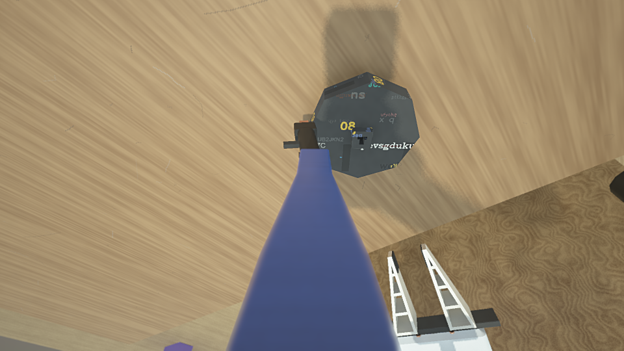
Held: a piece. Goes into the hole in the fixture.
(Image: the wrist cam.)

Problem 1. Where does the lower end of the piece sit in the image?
x=303, y=124
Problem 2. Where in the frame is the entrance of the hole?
x=361, y=140
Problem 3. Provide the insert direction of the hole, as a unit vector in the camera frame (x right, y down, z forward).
[0.03, -0.67, 0.74]
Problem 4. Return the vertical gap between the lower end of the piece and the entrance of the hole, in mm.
6
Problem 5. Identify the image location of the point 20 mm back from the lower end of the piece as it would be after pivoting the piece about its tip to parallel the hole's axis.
x=301, y=142
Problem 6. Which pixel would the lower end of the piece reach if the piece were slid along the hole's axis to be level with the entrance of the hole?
x=304, y=119
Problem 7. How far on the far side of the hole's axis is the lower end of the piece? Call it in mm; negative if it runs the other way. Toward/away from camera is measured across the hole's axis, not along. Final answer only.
-19
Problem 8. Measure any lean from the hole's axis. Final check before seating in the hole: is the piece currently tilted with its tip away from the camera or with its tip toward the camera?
It is tilted with its tip 9.6° away from the camera.
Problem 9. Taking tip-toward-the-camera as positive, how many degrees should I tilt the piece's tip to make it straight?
9.6 degrees
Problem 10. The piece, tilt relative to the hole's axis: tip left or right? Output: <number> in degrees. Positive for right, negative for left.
-9.2
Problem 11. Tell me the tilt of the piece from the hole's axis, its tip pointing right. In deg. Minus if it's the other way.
-9.2
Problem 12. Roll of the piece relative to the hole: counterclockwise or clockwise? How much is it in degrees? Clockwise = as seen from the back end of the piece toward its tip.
Unclear from this view: somewhere between 20.0° clockwise and 15.0° counterclockwise. A closer look or another angle would help.
